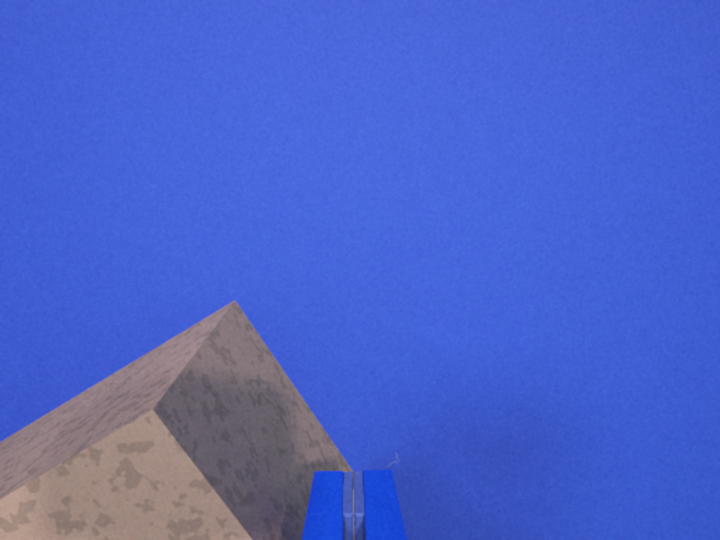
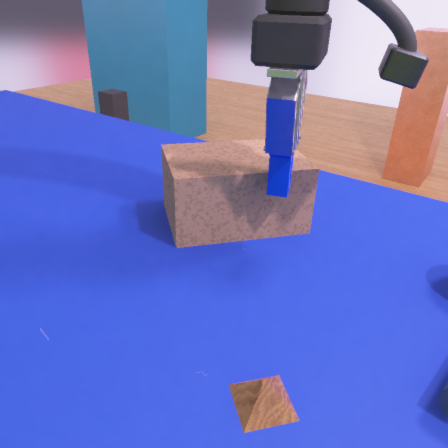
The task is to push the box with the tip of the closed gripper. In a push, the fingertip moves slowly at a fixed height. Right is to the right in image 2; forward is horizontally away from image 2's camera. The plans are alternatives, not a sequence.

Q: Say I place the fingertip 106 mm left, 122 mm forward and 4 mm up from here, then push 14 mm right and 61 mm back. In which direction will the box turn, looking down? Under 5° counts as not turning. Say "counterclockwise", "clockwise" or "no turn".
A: counterclockwise

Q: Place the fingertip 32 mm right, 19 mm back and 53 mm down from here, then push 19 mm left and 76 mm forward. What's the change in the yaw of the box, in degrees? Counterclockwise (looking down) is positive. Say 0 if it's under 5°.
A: 33

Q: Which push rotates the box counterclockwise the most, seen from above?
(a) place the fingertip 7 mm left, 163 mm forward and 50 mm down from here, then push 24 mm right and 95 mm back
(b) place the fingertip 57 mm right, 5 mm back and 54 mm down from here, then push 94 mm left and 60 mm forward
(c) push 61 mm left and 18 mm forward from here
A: (b)
